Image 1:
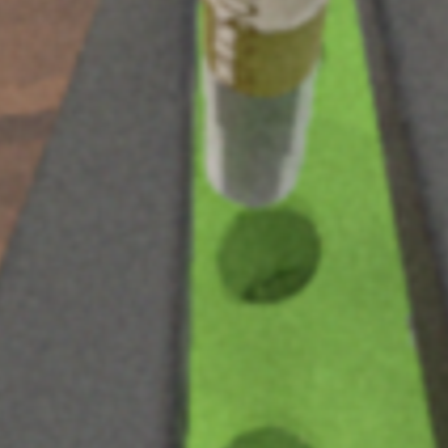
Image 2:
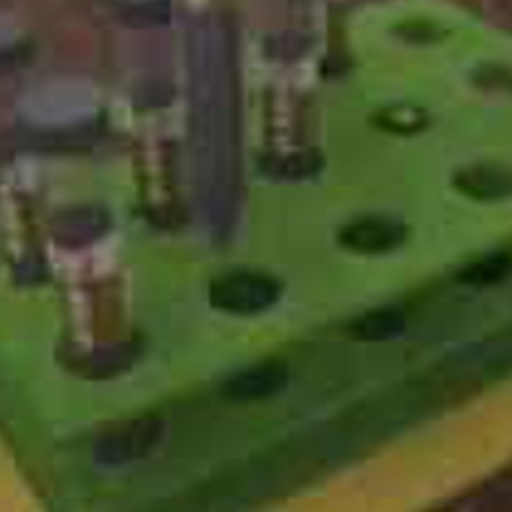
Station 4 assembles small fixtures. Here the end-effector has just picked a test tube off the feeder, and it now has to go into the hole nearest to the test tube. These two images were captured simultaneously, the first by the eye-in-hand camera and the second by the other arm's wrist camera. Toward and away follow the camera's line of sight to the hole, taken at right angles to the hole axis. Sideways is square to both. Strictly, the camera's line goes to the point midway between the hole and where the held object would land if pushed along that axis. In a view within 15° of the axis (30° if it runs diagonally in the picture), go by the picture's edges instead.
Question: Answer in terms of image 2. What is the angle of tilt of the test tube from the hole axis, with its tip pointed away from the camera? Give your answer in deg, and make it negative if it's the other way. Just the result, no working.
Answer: -15.1
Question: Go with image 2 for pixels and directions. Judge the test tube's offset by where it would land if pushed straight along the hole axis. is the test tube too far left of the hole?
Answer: yes
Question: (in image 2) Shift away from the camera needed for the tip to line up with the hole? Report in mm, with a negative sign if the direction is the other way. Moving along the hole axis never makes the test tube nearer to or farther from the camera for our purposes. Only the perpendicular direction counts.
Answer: +3
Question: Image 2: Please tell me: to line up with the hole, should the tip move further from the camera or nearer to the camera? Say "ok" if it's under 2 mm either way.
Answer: further
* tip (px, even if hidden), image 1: [251, 187]
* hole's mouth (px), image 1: [266, 248]
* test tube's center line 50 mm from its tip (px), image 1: [260, 60]
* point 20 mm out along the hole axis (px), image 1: [241, 194]
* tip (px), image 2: [222, 251]
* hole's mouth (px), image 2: [244, 284]
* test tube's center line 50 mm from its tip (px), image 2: [209, 29]
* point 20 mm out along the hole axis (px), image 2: [239, 214]
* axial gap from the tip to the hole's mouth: 12 mm
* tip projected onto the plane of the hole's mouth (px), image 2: [225, 293]
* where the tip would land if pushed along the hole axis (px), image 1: [265, 220]
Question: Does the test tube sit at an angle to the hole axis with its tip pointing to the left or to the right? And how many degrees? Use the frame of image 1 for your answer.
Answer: left, 8.7°
